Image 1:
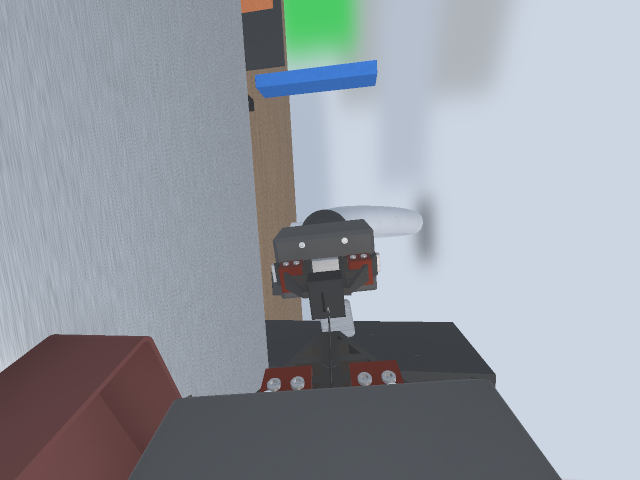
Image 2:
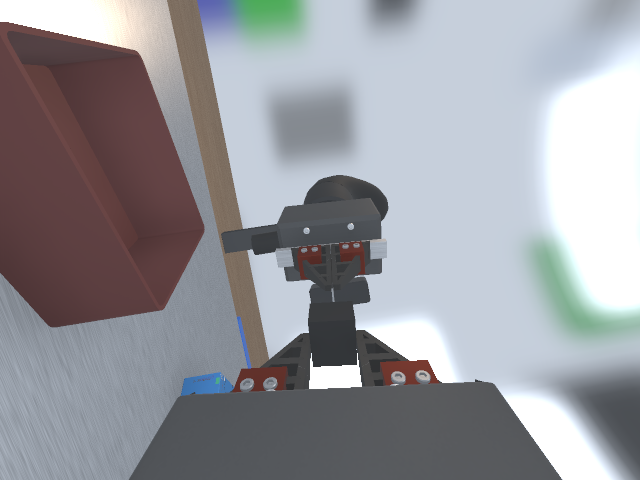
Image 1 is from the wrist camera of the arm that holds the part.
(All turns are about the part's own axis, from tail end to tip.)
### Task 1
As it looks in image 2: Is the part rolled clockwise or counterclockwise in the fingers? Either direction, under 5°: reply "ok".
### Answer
ok
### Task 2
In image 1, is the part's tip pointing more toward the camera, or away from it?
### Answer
Away
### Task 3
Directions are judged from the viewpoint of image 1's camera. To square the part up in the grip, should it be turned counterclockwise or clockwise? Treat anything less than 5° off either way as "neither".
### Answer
neither
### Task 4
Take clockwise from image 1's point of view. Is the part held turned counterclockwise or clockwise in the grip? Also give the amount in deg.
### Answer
0°
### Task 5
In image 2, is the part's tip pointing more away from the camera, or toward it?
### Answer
Toward
